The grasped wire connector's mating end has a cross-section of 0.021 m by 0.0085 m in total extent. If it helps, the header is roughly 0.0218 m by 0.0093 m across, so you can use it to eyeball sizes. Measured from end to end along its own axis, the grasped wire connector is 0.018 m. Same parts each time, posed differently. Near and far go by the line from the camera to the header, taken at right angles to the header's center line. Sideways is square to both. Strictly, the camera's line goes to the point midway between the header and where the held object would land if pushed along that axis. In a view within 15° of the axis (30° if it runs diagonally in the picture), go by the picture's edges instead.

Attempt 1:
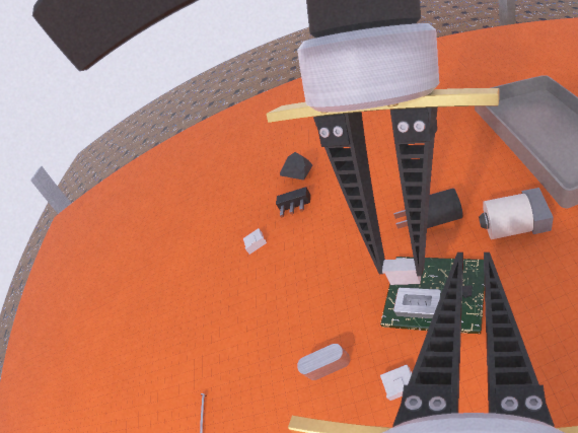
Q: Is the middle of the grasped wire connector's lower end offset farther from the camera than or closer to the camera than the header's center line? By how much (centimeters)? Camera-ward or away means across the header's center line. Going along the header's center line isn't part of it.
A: 0.2 cm farther
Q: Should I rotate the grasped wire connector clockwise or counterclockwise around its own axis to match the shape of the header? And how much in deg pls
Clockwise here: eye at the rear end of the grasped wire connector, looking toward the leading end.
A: 6° clockwise
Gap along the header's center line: 2.8 cm

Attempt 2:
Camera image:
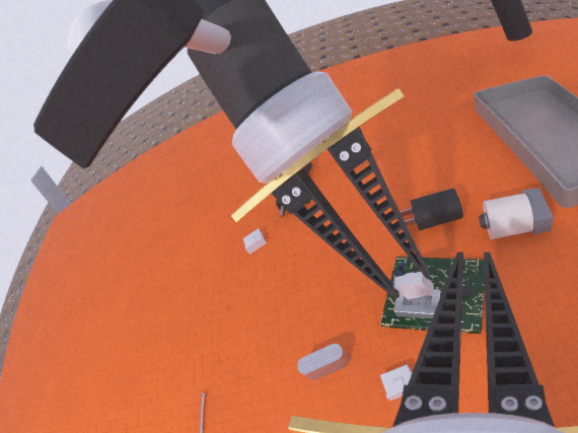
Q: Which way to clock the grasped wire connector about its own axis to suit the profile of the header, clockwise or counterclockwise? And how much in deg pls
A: 5° clockwise
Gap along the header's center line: 1.2 cm

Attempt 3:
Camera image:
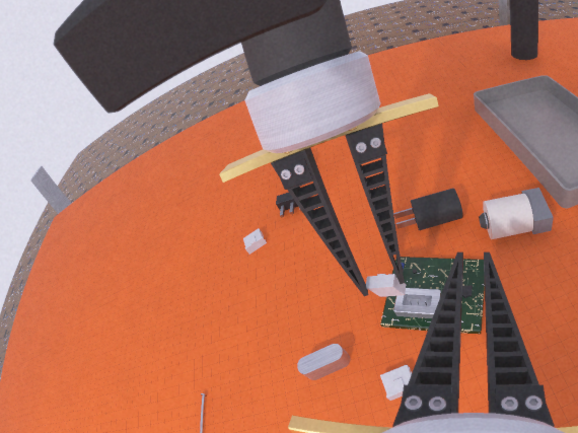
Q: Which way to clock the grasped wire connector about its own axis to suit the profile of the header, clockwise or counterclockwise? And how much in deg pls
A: 1° clockwise
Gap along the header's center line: 1.6 cm

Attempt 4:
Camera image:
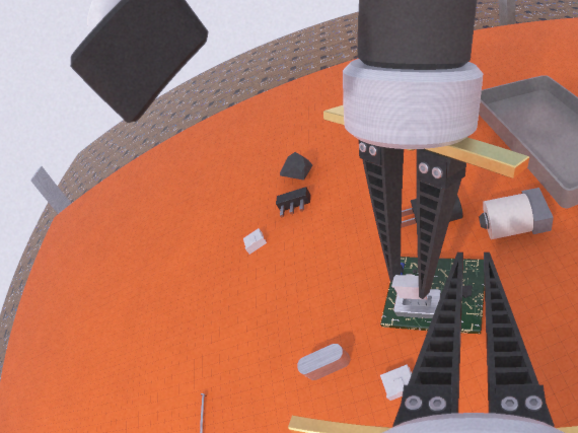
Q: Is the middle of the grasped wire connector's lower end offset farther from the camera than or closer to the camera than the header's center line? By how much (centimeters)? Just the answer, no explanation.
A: 0.0 cm
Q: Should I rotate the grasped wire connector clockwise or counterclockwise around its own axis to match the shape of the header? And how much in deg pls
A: 0°
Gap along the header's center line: 1.0 cm

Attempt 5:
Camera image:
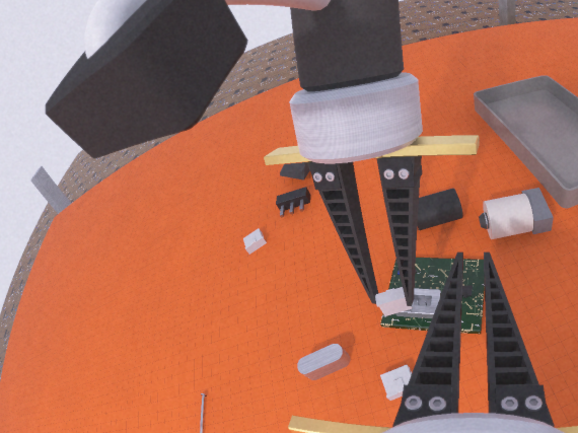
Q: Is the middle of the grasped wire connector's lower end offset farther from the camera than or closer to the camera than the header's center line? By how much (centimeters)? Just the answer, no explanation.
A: 0.1 cm closer
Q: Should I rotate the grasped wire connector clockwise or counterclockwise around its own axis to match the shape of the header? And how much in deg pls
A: 22° clockwise
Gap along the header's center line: 0.4 cm

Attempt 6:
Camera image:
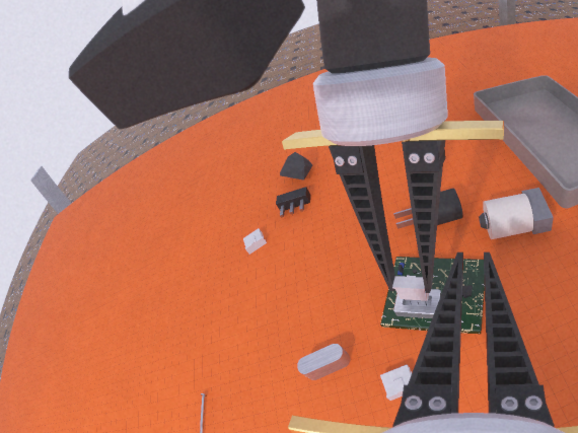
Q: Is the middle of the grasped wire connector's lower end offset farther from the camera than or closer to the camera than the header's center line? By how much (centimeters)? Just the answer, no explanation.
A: 0.0 cm
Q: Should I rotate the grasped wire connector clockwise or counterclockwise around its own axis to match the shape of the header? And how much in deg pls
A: 0°
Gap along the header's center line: 0.8 cm

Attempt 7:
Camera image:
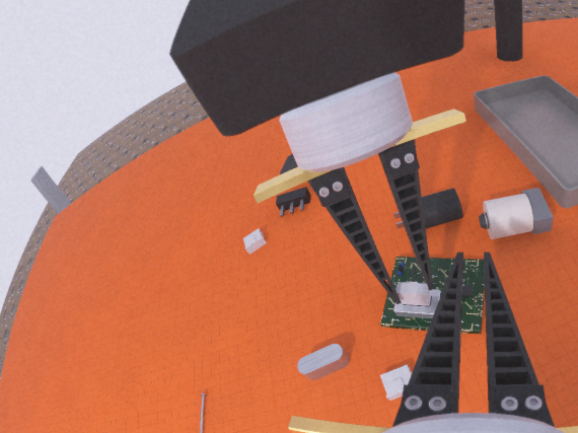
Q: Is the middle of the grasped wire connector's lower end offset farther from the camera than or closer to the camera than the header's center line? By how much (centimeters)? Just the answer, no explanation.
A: 0.0 cm
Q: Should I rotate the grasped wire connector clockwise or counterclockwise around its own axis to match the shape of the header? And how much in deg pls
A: 0°
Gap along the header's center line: 0.0 cm

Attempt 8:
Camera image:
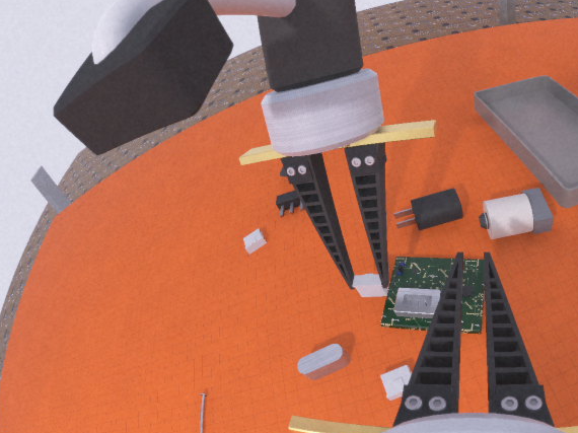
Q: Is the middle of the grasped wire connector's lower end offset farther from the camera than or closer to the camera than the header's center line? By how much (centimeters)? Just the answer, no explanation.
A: 2.2 cm farther
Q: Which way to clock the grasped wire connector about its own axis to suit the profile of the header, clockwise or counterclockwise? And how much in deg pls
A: 7° clockwise
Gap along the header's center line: 0.3 cm
